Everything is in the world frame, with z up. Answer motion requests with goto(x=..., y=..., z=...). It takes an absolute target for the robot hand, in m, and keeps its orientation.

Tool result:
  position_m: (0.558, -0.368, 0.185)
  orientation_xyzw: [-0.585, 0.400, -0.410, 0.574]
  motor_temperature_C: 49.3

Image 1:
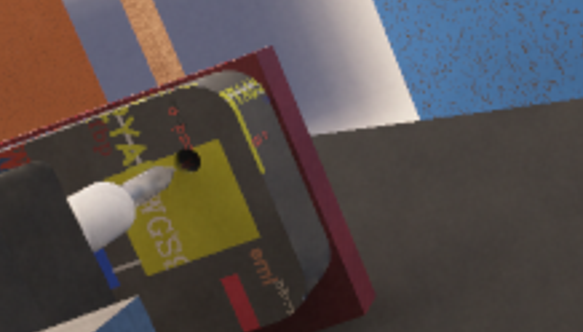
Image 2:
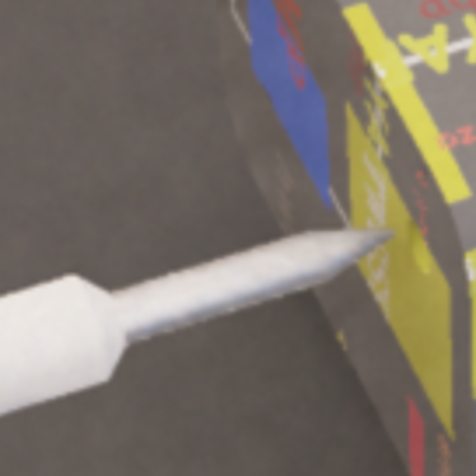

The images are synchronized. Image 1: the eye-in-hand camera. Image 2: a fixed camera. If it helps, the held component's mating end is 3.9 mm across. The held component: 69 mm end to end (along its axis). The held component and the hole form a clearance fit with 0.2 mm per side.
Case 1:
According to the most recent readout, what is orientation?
[-0.585, 0.400, -0.410, 0.574]

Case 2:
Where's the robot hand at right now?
(0.558, -0.368, 0.185)
